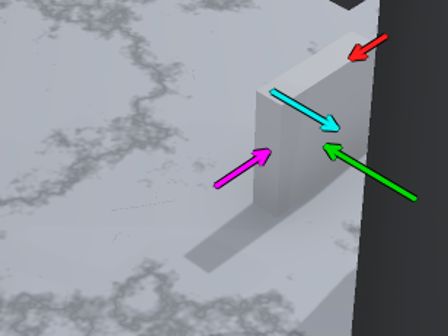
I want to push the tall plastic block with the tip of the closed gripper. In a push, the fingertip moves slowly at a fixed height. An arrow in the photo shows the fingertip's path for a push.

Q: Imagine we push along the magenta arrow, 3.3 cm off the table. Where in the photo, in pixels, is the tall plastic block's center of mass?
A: (314, 123)

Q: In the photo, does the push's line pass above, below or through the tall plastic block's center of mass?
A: Through it

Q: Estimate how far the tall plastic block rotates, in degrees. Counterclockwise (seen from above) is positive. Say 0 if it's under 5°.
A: 0
